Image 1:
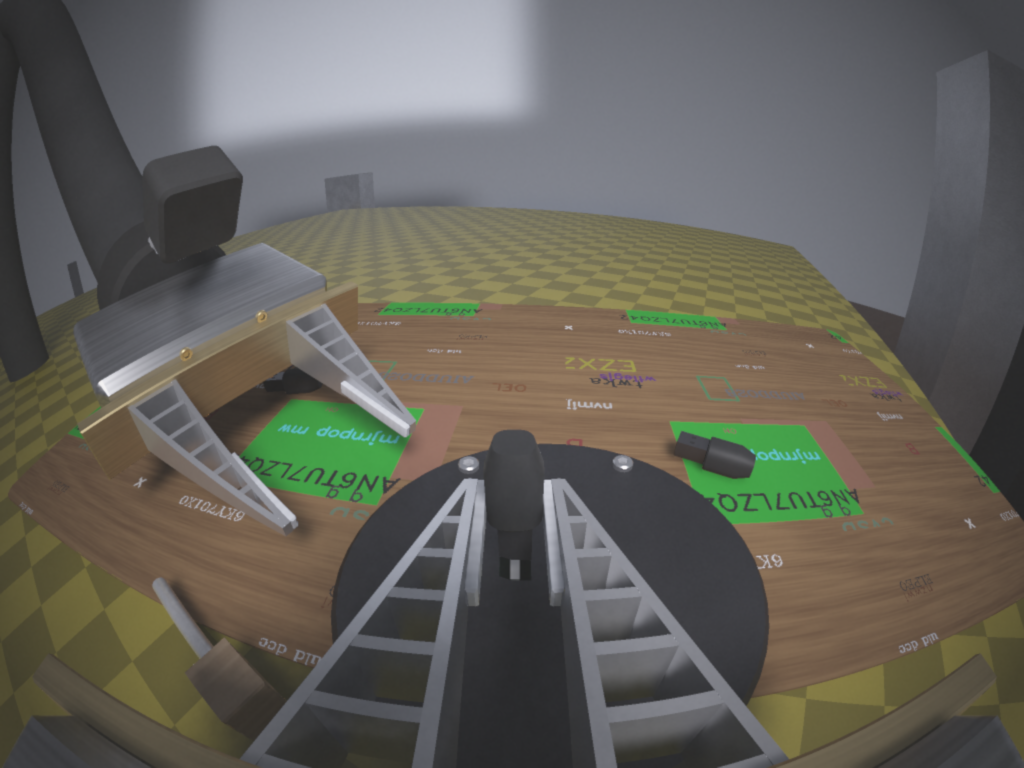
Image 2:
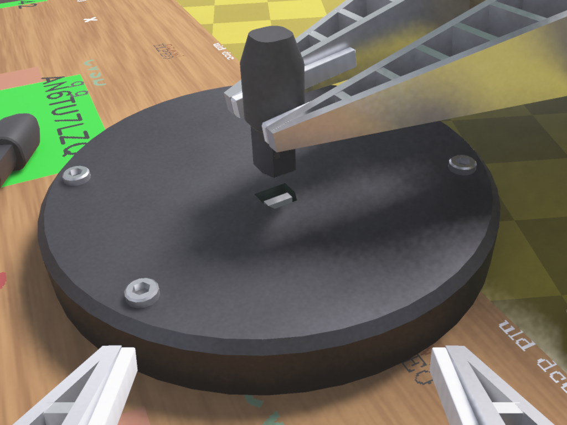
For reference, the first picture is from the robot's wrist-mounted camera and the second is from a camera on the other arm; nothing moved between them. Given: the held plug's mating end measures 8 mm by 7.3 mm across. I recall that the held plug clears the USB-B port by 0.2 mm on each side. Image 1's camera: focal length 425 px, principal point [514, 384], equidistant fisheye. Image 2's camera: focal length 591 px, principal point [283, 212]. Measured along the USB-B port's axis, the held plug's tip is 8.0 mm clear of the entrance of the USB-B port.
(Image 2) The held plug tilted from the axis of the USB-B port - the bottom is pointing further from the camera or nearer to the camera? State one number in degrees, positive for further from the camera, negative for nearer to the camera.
1
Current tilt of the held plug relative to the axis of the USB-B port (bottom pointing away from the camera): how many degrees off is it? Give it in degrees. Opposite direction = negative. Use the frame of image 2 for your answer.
1
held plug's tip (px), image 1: [515, 547]
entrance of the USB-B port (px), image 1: [515, 566]
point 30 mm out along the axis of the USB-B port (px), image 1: [515, 476]
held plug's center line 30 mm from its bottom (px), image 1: [513, 445]
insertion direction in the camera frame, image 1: [0.00, 0.87, 0.49]
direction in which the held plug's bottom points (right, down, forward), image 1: [0.01, 0.87, 0.49]
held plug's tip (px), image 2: [276, 167]
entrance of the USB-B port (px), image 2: [277, 196]
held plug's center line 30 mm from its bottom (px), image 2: [270, 37]
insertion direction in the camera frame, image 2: [0.04, 0.80, 0.60]
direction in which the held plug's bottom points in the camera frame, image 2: [0.03, 0.79, 0.61]
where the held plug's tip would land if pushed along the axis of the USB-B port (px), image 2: [278, 196]
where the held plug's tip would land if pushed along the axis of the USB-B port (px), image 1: [515, 567]
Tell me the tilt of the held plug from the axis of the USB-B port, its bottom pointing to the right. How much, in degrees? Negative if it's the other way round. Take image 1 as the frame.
1
